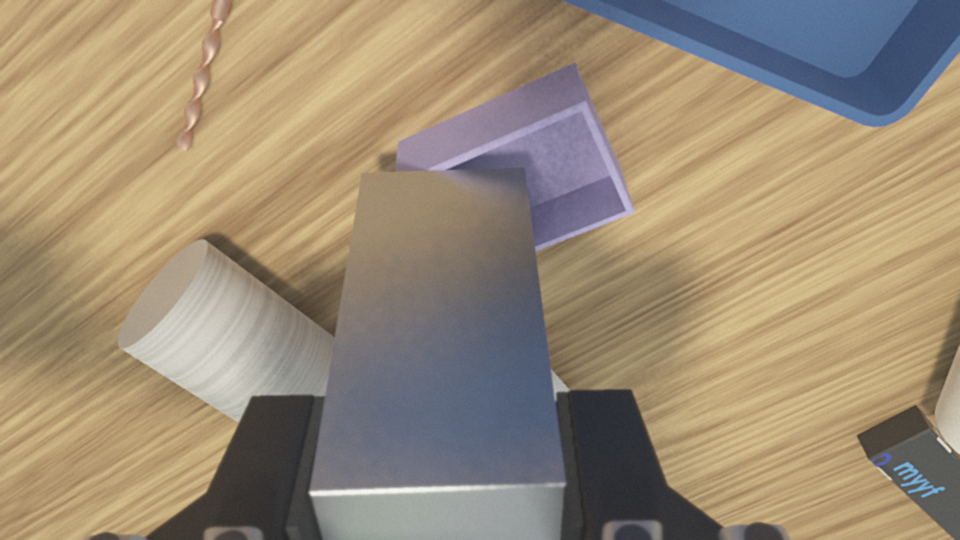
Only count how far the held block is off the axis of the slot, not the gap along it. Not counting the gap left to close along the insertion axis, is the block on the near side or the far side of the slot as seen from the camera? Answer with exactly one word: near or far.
far
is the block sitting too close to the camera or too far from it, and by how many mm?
too far from the camera, 2 mm
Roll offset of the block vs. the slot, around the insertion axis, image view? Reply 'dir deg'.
cw 24
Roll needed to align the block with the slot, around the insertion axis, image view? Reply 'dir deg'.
ccw 24
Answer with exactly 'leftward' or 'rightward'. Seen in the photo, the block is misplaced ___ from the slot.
leftward
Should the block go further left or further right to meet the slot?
right
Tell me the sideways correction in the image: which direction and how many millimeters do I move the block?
Right, 15 mm
